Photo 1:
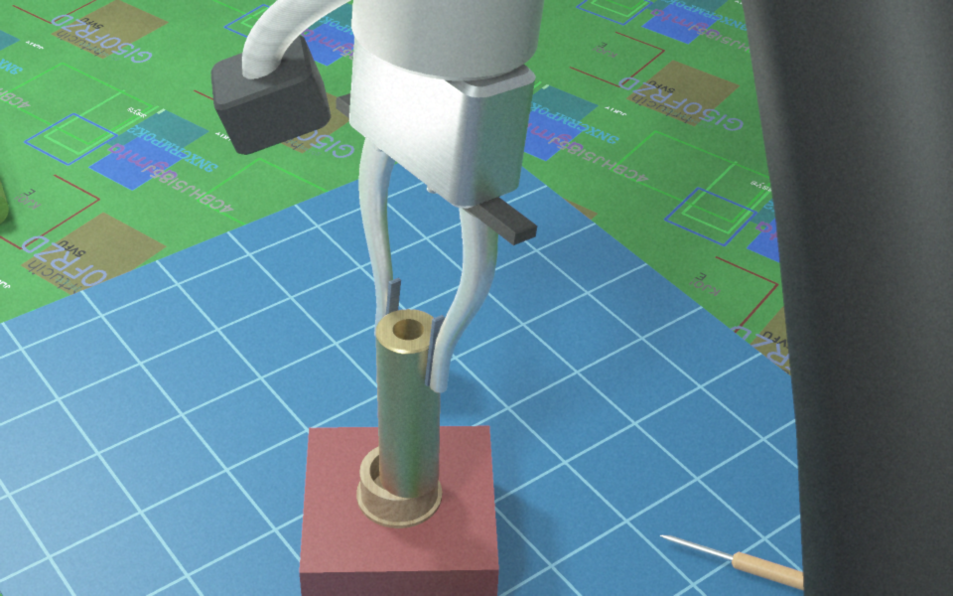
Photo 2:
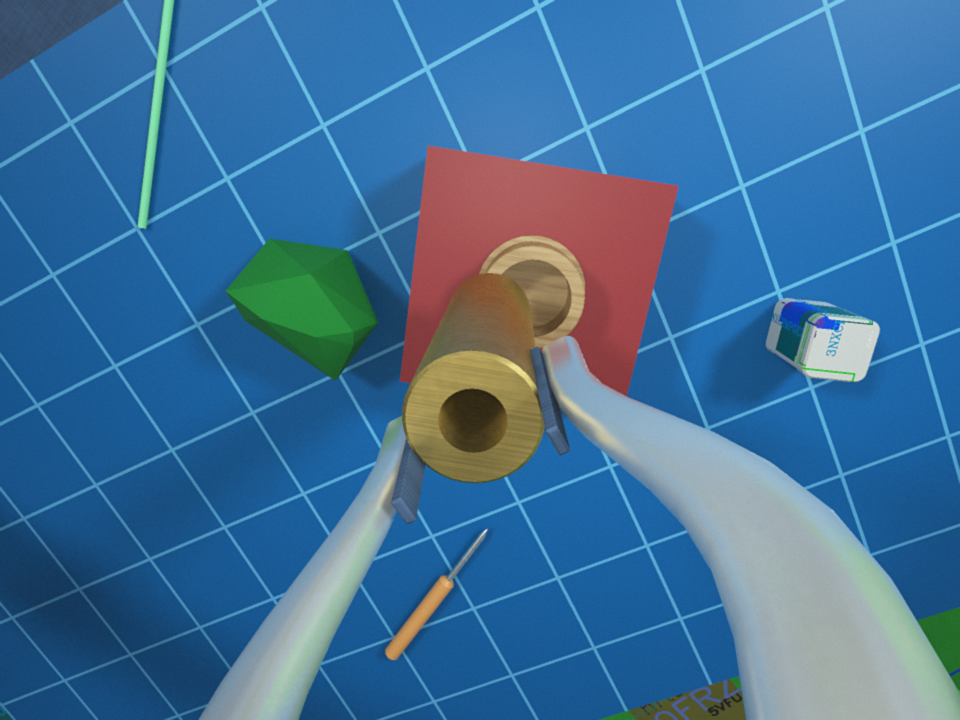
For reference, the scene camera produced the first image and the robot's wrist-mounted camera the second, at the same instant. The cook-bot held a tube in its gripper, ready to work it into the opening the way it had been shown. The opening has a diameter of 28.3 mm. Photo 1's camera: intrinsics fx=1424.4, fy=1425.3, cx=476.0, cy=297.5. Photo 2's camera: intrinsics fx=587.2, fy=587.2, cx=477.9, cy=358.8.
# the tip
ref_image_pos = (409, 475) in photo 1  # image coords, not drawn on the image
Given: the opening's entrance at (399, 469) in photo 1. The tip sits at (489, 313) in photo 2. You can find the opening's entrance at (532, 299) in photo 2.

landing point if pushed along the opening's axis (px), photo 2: (490, 306)
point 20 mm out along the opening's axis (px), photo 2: (534, 311)
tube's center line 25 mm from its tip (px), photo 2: (486, 332)
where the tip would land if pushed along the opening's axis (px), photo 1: (409, 492)
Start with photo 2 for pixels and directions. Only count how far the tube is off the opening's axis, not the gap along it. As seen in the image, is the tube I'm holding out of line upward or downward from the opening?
downward
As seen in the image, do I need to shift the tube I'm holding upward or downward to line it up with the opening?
upward
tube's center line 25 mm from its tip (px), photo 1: (409, 438)
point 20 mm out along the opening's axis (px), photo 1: (398, 441)
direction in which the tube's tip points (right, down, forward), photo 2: [0.05, -0.30, 0.95]
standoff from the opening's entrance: 11.7 mm
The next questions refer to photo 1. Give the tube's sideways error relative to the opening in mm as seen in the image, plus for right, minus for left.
+4.9 mm
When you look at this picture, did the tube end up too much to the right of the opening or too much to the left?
right
